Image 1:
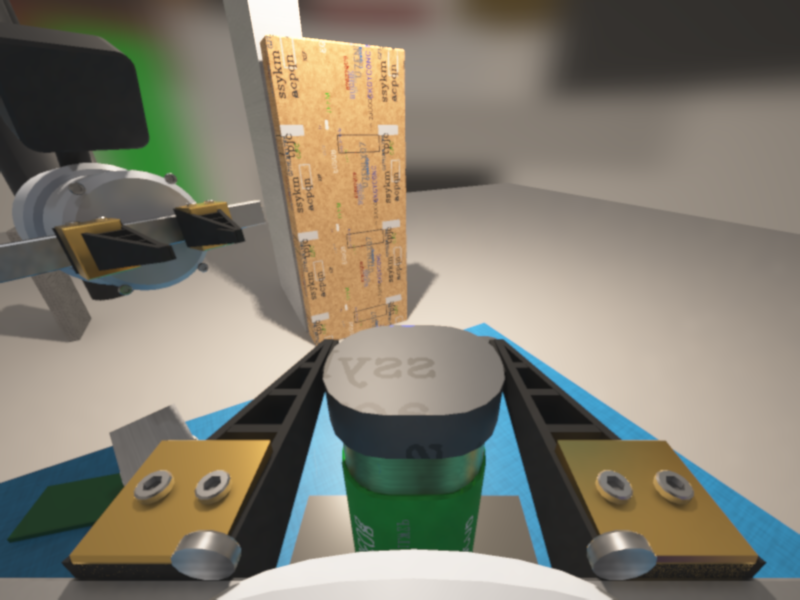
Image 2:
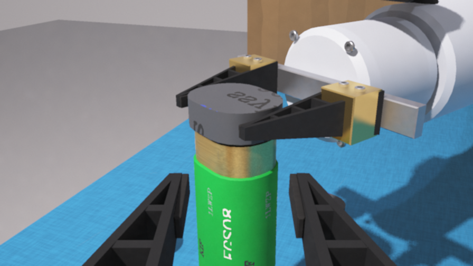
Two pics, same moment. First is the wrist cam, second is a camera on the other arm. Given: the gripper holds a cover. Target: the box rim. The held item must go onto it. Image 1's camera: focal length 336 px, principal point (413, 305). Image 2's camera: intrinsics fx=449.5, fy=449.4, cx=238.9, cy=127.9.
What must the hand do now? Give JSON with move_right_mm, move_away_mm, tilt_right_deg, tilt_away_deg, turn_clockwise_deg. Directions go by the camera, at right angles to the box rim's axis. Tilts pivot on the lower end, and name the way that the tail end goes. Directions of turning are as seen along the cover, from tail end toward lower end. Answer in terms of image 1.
{"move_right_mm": 0.0, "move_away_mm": 0.0, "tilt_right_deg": 0, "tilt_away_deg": 0, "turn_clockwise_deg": 0}

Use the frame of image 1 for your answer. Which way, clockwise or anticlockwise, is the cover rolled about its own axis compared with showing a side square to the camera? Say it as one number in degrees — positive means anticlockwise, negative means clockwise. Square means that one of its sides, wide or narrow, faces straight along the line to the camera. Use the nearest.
0
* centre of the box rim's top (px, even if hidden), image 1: (413, 407)
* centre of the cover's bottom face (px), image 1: (413, 402)
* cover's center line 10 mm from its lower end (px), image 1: (413, 371)
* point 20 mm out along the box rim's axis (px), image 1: (413, 341)
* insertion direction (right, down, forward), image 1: [0.00, 0.88, 0.47]
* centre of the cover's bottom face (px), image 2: (234, 126)
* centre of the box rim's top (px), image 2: (234, 129)
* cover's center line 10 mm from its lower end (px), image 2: (234, 103)
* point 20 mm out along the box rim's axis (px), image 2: (234, 83)
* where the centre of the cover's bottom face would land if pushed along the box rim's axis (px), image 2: (234, 129)
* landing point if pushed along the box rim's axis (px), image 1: (413, 407)
